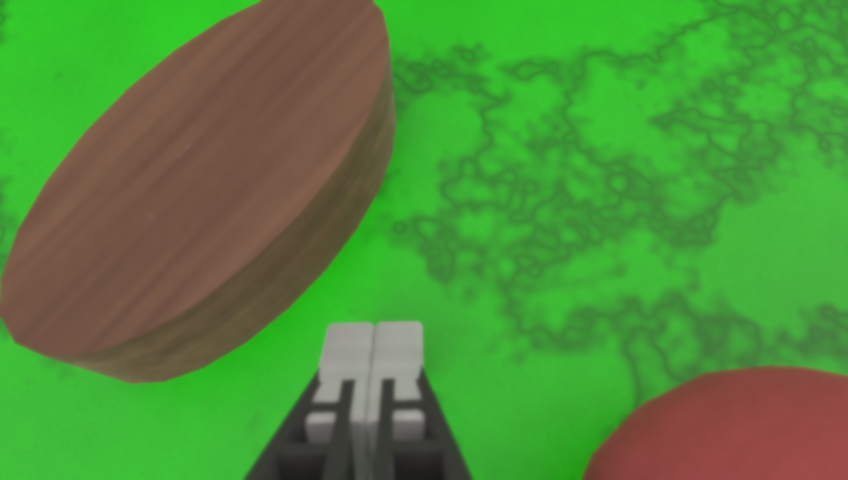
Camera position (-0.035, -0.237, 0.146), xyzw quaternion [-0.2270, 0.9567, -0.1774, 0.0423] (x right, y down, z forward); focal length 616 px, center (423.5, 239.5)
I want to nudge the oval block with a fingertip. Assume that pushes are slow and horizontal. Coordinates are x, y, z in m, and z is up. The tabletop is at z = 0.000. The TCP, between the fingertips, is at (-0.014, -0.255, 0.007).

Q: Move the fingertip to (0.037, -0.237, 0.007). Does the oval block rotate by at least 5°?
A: Yes

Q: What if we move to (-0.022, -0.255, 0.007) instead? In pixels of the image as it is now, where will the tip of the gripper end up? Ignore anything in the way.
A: (411, 373)

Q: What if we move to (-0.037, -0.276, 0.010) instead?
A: (510, 316)
